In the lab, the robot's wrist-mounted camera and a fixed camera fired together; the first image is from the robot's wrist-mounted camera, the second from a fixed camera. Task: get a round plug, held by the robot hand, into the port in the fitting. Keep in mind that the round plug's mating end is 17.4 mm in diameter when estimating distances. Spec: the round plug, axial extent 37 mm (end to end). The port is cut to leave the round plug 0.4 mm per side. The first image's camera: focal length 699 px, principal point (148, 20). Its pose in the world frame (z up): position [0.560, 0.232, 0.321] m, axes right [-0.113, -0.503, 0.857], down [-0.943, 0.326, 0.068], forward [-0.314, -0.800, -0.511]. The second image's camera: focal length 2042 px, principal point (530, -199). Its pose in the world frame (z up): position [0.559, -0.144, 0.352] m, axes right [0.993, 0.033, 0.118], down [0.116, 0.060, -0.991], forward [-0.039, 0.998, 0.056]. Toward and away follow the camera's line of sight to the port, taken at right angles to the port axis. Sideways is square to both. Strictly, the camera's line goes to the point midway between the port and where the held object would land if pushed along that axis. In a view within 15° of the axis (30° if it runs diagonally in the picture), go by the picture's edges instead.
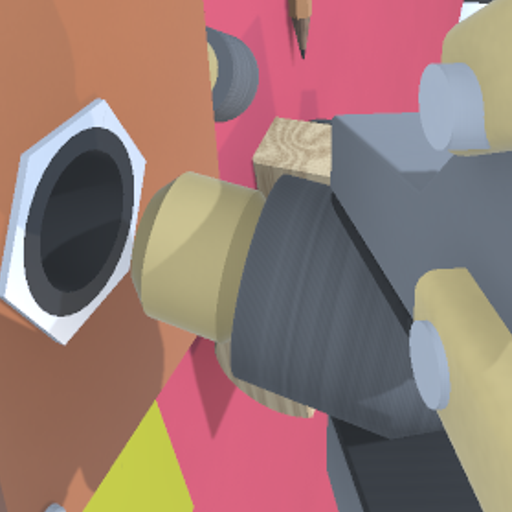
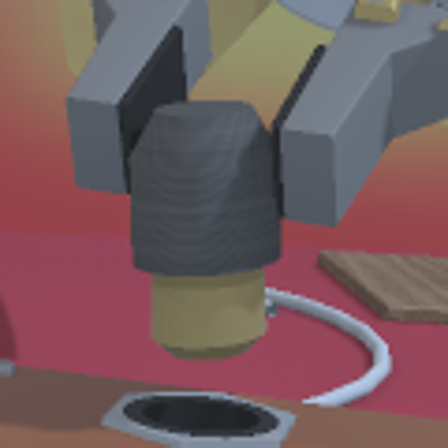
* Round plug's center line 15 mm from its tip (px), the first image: (272, 275)
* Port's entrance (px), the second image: (201, 415)
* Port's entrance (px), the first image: (84, 219)
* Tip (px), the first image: (153, 236)
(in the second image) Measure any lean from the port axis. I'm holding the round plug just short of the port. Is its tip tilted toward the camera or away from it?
Away from the camera.
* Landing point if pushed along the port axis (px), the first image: (86, 218)
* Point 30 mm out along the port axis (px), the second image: (226, 219)
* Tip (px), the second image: (209, 349)
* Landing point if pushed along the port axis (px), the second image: (201, 416)
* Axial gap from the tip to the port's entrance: 10.2 mm
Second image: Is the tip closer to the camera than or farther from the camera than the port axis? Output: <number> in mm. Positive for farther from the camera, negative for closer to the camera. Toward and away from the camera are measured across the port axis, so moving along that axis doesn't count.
-0.2
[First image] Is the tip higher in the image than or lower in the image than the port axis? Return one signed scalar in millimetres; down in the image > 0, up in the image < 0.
-0.1
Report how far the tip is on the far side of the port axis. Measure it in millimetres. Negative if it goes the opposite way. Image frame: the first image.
0.2
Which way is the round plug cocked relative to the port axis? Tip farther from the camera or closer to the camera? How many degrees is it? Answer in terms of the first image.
8° closer
